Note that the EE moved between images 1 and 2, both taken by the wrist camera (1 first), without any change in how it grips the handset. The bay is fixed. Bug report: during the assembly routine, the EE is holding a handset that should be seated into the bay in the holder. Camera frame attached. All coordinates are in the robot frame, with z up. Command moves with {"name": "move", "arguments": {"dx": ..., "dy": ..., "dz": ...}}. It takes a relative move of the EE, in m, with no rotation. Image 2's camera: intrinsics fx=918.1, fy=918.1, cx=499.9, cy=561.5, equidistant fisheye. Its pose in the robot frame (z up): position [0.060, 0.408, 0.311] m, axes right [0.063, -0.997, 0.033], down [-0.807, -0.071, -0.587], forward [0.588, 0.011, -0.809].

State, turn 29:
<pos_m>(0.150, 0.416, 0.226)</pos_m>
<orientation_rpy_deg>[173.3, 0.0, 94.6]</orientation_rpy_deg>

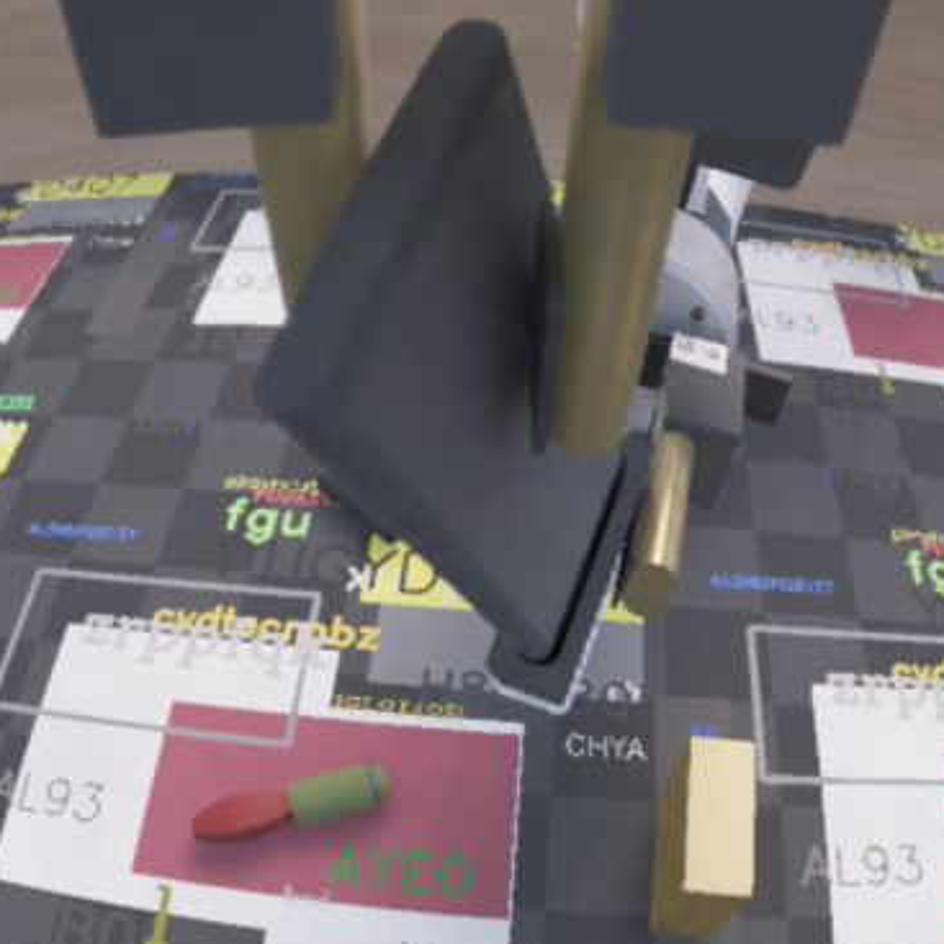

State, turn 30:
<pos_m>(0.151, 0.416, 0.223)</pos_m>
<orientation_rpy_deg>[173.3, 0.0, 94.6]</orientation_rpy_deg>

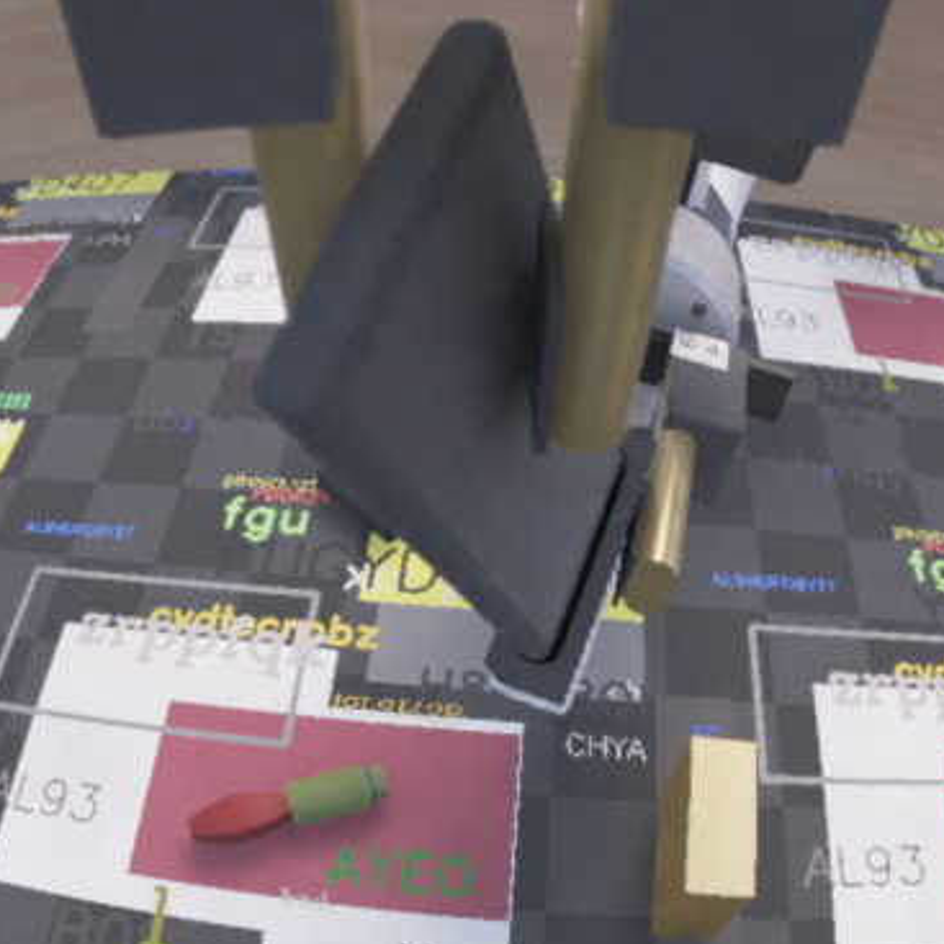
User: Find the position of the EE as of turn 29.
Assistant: (0.150, 0.416, 0.226)

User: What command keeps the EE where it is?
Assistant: {"name": "move", "arguments": {"dx": 0.000, "dy": 0.000, "dz": 0.000}}
